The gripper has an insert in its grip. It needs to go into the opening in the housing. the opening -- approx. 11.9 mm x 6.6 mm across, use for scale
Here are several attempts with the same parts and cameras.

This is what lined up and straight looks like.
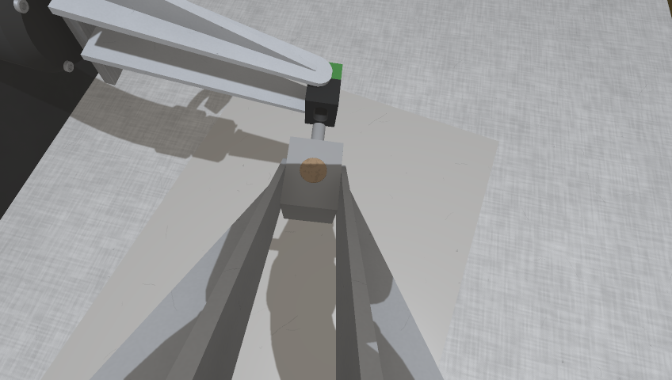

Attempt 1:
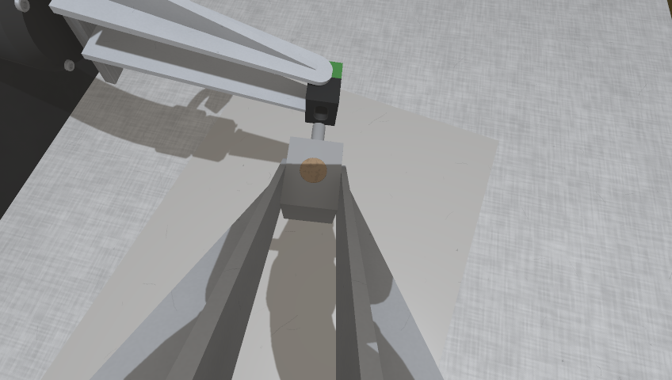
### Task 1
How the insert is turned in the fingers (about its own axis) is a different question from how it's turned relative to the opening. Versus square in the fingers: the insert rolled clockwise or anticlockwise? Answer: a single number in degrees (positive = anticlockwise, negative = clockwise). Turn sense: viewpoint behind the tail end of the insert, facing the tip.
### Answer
0.0
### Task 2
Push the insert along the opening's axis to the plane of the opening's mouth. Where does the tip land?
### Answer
(320, 113)
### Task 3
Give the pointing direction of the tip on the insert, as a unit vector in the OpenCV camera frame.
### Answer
[0.09, -0.94, 0.33]

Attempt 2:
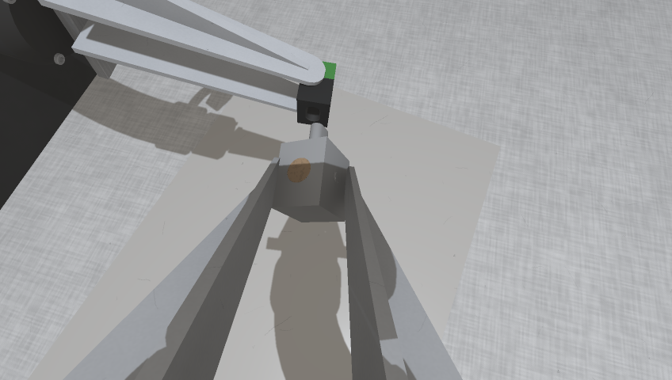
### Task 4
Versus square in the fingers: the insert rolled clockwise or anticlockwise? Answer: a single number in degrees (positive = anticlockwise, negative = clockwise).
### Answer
30.5
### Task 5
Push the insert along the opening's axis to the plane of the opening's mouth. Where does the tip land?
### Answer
(321, 117)
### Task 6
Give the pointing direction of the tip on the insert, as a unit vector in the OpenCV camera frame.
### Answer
[0.09, -0.94, 0.33]

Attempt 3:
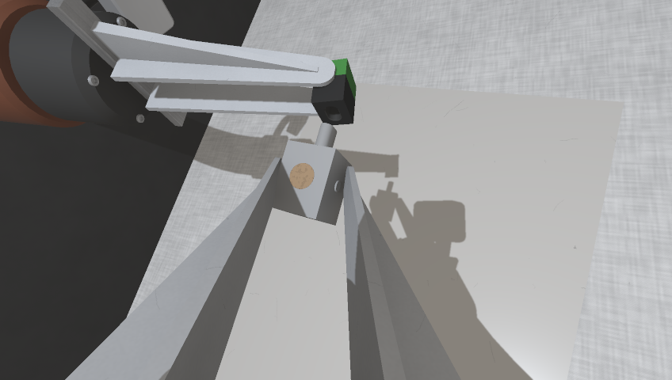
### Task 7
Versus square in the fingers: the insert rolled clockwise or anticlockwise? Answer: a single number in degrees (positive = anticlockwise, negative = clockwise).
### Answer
23.6
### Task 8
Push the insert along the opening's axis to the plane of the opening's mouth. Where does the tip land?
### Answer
(331, 110)
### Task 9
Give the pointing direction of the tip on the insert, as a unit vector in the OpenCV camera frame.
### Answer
[0.27, -0.96, 0.13]

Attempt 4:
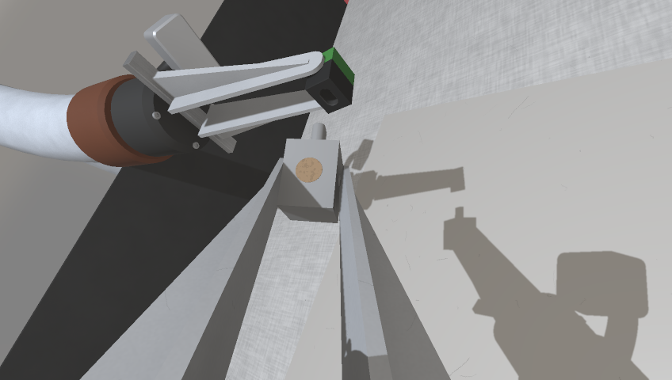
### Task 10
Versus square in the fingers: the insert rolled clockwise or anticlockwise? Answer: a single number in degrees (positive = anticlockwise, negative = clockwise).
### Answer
10.7
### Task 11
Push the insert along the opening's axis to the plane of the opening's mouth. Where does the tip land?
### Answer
(325, 94)
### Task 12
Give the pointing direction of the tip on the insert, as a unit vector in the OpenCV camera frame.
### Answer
[0.09, -0.94, 0.33]
